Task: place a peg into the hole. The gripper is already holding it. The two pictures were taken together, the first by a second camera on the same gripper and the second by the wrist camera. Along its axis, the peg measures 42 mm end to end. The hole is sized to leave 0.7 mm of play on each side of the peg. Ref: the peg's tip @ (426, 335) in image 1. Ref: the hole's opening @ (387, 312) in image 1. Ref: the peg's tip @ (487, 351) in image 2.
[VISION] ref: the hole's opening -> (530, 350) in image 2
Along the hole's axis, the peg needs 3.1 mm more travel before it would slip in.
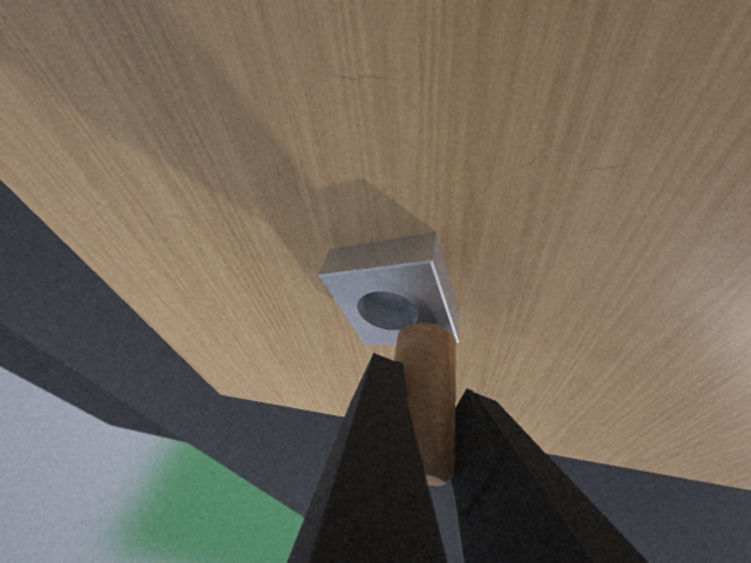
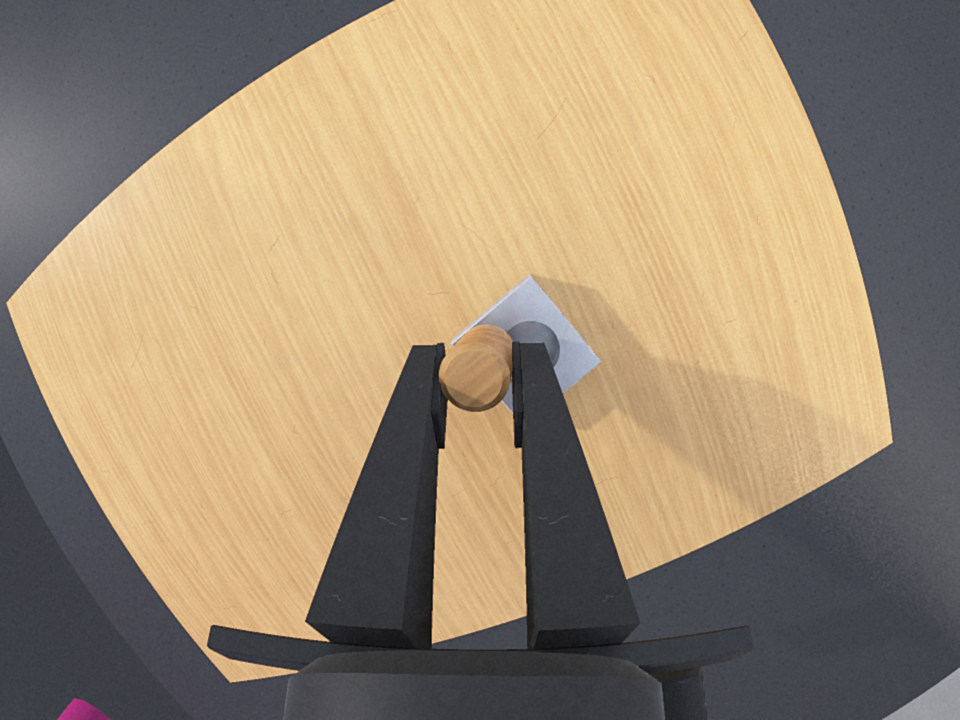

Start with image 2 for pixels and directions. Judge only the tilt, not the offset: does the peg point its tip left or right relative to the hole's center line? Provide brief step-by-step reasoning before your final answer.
Tip at (487, 351)
30 mm back along its center line: (478, 370)
If it were straight, that would be at (482, 373)
The difference has a component of 4.2 px left
At about 3.48 px/mm, that's 4.2 / 3.48 = 1.2 mm
Its rear end leans asin(1.2 / 30) = 2° that way, so its tip points right
So: right
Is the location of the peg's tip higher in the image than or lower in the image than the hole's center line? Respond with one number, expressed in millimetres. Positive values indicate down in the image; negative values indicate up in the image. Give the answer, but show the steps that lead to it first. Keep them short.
Tip at (487, 351), hole at (530, 350)
Gap along the axis ≈ 3.1 mm
Pushed straight in, it lands at (487, 349)
Its miss has a component of 0.0 px up in the image
Scale that way ≈ 2.8 px/mm
Offset = 0.0 / 2.8 = 0.0 mm
So: 0.0
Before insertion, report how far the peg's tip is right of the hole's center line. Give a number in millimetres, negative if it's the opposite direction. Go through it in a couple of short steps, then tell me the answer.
Tip at (487, 351), hole at (530, 350)
Gap along the axis ≈ 3.1 mm
Pushed straight in, it lands at (487, 349)
Its miss has a component of 42.9 px left
Scale that way ≈ 2.87 px/mm
Offset = 42.9 / 2.87 = 14.9 mm
So: -14.9
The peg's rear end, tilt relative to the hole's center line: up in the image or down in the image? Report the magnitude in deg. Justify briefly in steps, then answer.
Tip at (487, 351)
30 mm back along its center line: (478, 370)
If it were straight, that would be at (482, 373)
The difference has a component of 3.2 px up in the image
At about 3.38 px/mm, that's 3.2 / 3.38 = 0.9 mm
Its rear end leans asin(0.9 / 30) = 2° that way, so its tip points down in the image
So: 2 deg up
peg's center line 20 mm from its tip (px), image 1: (421, 394)
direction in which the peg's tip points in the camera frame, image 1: [0.18, -0.75, 0.63]
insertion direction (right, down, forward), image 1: [0.20, -0.72, 0.66]
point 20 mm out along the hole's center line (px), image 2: (532, 363)
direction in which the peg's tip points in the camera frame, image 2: [0.09, -0.20, 0.98]
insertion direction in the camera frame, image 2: [0.05, -0.23, 0.97]
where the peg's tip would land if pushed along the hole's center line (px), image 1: (427, 328)
